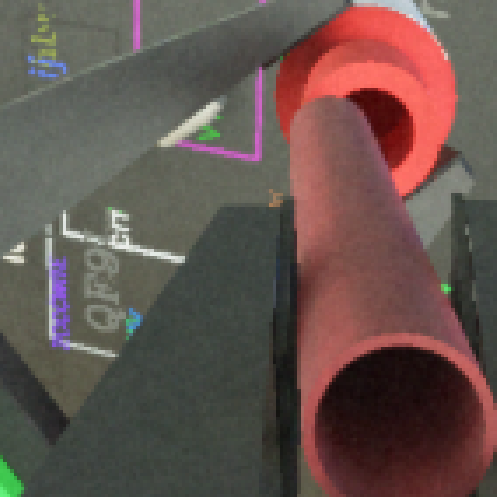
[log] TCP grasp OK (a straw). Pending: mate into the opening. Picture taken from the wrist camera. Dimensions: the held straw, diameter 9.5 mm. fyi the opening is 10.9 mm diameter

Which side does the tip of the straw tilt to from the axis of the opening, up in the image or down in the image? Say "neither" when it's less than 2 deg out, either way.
neither
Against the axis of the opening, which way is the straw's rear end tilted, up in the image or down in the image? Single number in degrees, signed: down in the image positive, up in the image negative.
-1
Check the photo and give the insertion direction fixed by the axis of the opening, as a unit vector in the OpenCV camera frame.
[-0.03, -0.11, 0.99]
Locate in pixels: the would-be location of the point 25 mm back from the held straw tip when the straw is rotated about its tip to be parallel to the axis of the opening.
(327, 170)
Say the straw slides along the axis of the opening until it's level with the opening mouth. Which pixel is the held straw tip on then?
(329, 132)
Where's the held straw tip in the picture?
(329, 134)
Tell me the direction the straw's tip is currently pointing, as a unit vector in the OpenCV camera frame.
[-0.07, -0.09, 0.99]
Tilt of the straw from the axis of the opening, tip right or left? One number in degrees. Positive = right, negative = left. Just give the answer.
-2
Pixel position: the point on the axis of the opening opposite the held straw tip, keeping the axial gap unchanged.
(370, 134)
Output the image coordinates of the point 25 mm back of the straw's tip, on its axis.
(336, 164)
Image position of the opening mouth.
(370, 132)
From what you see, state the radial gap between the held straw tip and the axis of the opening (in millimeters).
4.8
